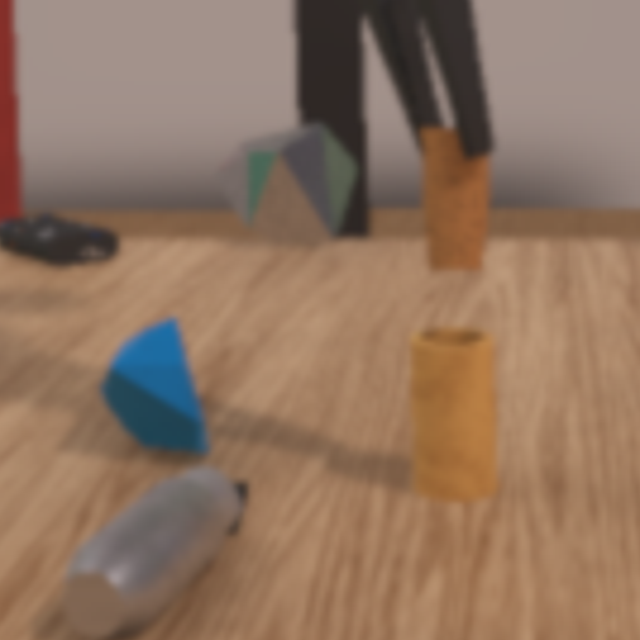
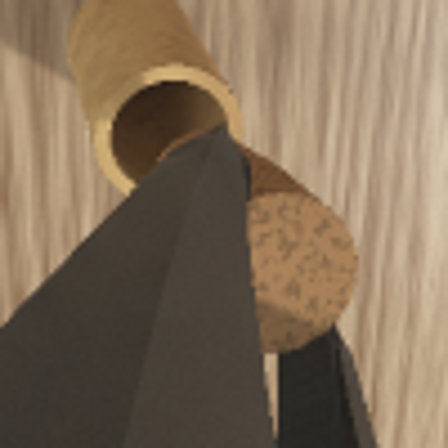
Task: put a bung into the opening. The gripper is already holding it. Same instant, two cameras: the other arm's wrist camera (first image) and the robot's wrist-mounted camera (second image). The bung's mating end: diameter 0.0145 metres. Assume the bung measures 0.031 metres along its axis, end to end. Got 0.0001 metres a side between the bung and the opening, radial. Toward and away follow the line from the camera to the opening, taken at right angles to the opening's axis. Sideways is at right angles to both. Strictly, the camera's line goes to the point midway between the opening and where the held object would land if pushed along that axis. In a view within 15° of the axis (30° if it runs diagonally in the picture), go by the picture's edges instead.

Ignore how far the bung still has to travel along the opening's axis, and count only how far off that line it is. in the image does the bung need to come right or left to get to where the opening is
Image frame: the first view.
left
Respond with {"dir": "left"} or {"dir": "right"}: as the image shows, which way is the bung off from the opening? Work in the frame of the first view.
{"dir": "right"}
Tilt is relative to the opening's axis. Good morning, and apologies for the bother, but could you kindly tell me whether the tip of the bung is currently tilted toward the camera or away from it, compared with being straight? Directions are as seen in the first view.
Toward
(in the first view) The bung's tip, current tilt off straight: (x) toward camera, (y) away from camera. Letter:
x
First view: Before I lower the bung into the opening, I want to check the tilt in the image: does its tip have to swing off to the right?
Yes
